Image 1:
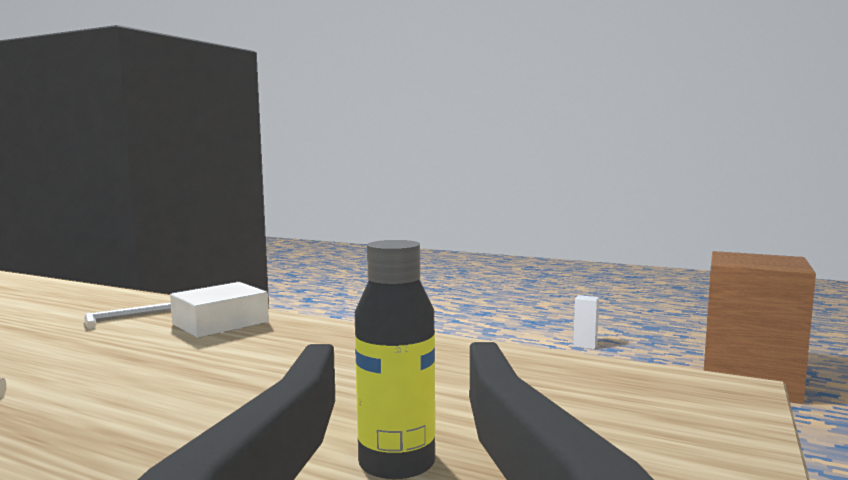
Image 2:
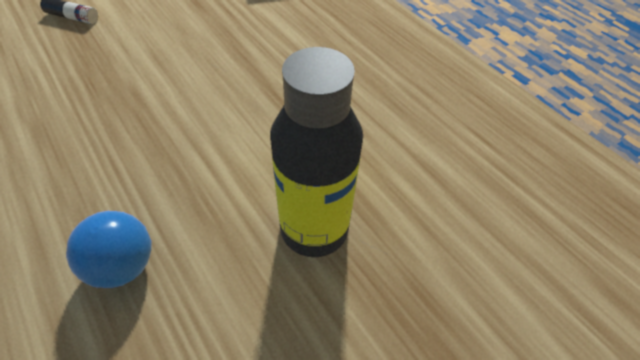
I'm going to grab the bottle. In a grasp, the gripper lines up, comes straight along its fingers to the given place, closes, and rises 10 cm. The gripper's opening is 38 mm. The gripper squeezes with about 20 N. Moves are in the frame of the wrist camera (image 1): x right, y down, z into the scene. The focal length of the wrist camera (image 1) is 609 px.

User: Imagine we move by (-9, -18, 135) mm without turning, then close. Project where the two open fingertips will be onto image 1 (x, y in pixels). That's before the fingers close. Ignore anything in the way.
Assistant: (356, 279) and (431, 278)

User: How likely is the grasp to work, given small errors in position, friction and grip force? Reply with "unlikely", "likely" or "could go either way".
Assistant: unlikely

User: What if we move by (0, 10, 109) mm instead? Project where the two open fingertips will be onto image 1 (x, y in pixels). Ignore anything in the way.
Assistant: (369, 344) and (451, 343)

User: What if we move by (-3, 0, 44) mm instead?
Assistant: (345, 347) and (452, 345)
